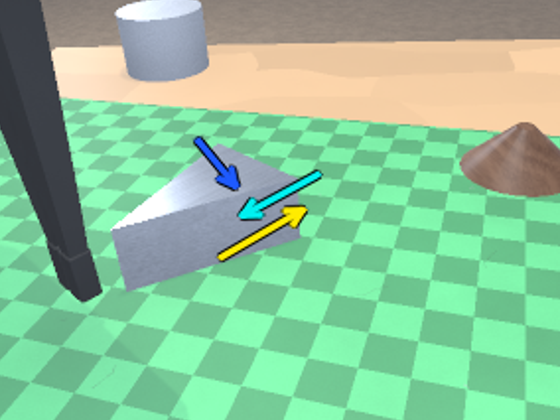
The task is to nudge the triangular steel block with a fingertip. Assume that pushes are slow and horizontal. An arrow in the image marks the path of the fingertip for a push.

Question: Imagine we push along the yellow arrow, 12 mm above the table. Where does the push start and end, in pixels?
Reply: From (221, 257) to (302, 209)

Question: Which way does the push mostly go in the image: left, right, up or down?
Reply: right

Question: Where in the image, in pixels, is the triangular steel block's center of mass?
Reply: (216, 211)

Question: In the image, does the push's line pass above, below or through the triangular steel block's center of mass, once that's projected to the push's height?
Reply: Below it

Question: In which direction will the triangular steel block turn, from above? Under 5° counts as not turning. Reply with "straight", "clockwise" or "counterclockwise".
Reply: counterclockwise
